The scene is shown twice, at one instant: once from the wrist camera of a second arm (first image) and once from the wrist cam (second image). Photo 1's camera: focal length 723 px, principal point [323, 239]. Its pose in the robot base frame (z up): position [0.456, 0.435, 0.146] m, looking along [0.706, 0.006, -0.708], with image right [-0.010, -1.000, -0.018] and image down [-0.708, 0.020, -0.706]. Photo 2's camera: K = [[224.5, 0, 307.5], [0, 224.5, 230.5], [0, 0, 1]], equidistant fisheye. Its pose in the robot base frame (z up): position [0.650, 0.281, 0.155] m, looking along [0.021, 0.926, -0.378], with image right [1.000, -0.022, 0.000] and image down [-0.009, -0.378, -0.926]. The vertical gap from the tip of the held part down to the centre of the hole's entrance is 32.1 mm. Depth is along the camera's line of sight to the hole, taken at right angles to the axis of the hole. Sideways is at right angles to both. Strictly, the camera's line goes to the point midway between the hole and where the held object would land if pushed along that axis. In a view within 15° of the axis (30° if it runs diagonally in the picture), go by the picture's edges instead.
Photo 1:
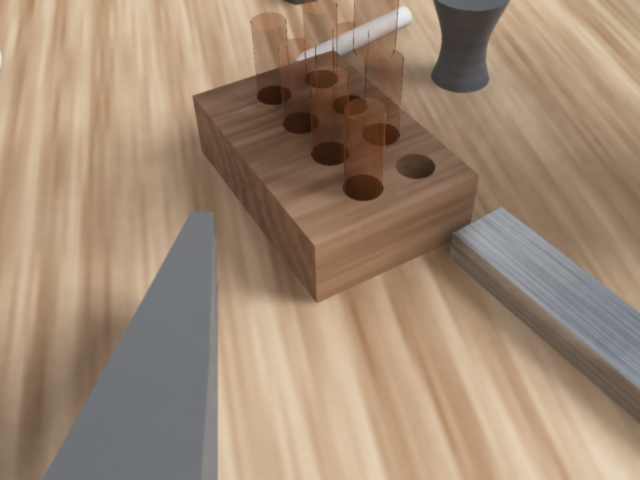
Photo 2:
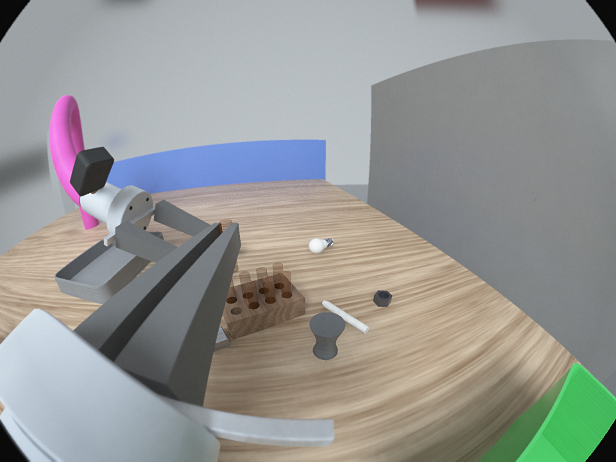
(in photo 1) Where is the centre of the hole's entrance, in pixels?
[415, 166]
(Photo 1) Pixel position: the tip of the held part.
[374, 52]
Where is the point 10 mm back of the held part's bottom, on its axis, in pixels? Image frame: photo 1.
[376, 8]
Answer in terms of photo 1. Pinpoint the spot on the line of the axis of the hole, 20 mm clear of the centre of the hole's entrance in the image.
[421, 97]
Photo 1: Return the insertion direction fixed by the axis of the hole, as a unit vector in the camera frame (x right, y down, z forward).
[0.02, 0.71, 0.71]
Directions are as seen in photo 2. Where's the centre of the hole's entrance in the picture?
[236, 310]
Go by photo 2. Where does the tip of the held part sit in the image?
[232, 270]
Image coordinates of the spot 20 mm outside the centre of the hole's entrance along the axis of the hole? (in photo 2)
[231, 291]
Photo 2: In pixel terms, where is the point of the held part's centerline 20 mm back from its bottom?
[228, 247]
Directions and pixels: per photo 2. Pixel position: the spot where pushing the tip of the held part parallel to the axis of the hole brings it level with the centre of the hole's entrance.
[239, 302]
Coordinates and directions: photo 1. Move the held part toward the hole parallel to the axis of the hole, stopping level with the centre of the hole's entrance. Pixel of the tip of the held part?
[369, 167]
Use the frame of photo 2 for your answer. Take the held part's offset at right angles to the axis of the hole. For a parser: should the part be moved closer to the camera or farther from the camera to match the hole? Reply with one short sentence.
It should be moved closer to the camera.
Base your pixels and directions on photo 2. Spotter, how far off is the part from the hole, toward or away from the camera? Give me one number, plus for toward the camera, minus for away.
-10.5 mm
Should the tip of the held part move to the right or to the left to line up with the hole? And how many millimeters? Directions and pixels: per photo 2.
4.0 mm left
